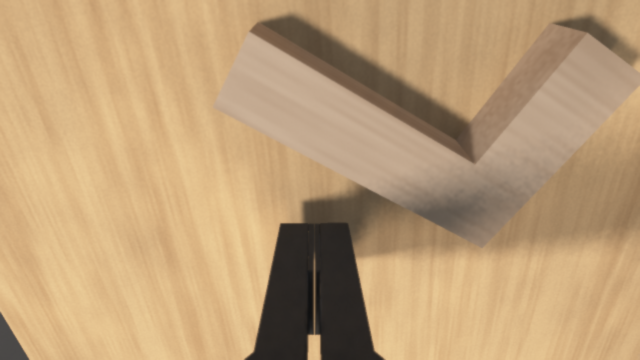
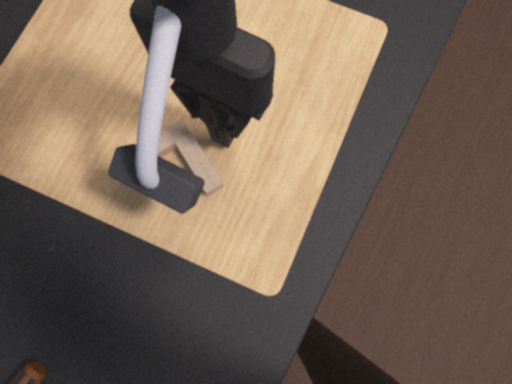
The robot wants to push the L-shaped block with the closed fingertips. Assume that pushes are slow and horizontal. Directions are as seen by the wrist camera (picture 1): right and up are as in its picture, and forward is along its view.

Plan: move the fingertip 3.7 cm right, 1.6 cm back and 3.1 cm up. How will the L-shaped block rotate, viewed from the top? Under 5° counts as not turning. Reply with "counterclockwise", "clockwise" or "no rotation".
counterclockwise
